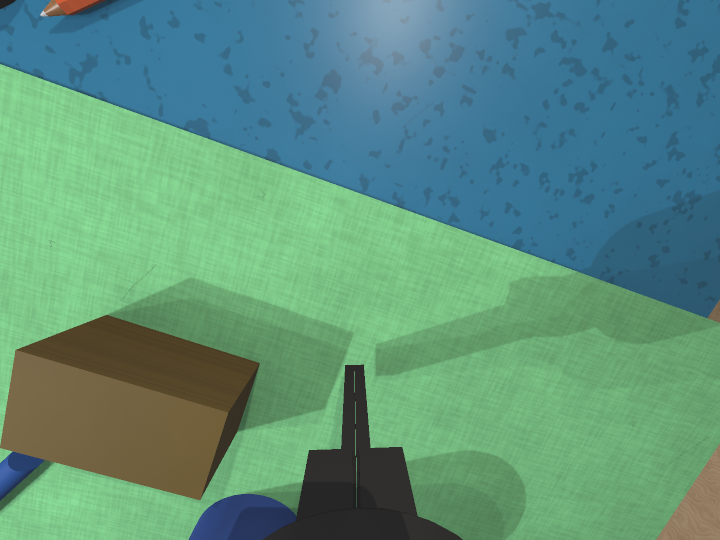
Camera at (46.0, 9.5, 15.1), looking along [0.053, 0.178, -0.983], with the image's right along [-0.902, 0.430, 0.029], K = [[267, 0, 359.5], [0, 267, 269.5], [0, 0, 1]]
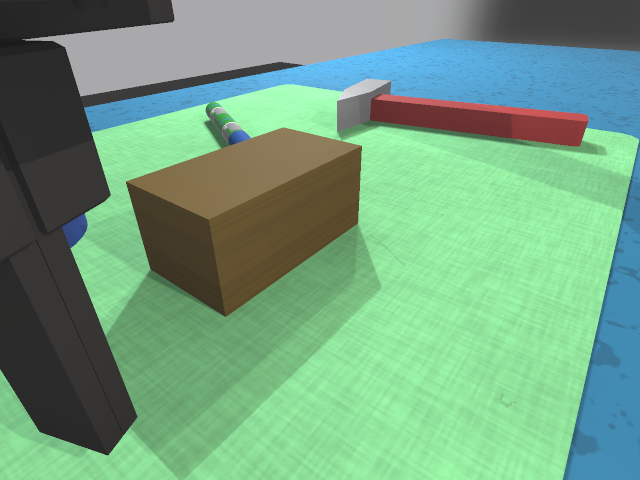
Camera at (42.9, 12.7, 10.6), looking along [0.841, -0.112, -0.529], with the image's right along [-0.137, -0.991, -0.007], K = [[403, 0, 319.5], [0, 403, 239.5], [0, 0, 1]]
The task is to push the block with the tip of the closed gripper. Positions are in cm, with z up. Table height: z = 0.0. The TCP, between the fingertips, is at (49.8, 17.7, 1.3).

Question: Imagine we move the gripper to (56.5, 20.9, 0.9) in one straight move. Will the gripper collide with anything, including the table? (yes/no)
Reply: no
